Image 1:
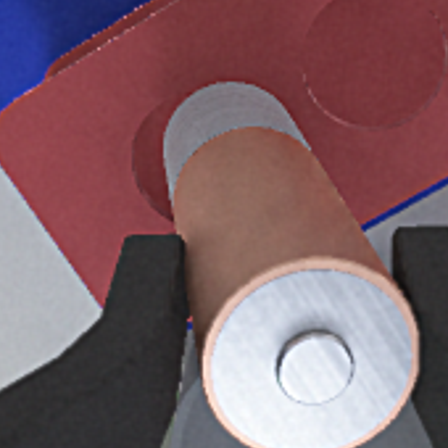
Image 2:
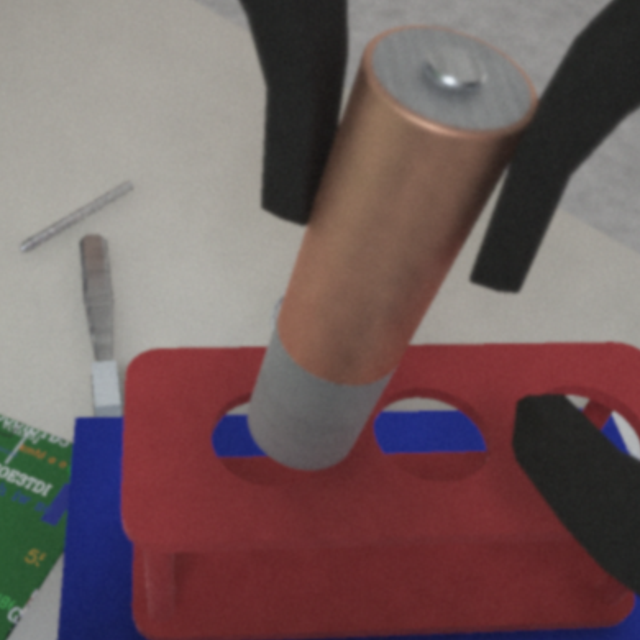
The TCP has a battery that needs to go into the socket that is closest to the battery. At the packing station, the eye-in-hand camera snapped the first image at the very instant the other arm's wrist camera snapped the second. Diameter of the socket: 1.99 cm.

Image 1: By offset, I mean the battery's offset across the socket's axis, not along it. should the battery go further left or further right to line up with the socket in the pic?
further left

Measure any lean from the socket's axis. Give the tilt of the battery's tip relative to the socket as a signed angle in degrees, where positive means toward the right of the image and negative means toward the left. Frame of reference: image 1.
-8°

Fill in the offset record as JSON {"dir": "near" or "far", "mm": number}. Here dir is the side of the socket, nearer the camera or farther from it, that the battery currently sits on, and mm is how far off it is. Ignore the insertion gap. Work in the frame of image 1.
{"dir": "near", "mm": 3.6}

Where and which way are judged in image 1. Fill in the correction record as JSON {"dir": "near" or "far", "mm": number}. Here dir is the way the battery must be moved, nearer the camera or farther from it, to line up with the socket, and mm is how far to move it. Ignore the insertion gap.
{"dir": "far", "mm": 3.6}

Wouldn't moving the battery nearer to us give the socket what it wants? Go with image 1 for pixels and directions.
No
